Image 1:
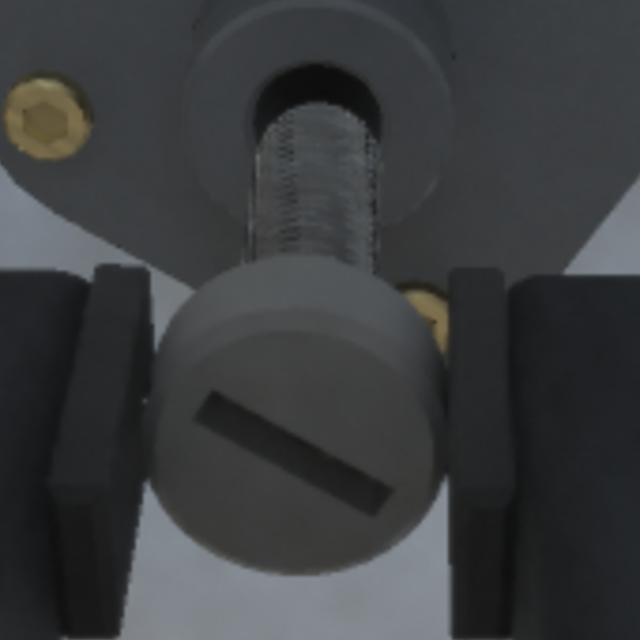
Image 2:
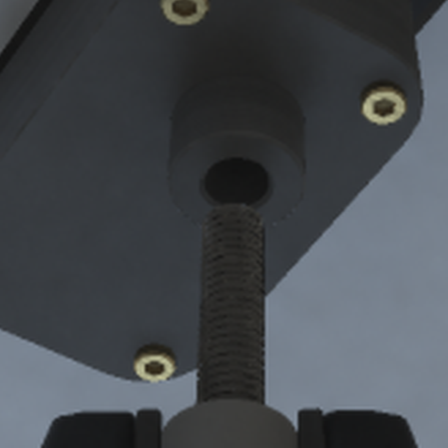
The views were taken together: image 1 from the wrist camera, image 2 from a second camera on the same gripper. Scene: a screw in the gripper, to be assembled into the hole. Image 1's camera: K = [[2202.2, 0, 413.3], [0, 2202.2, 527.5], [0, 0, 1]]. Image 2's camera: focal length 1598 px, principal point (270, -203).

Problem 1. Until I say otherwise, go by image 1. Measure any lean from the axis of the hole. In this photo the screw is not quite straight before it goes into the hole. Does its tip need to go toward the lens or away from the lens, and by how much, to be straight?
Toward the lens, 5°
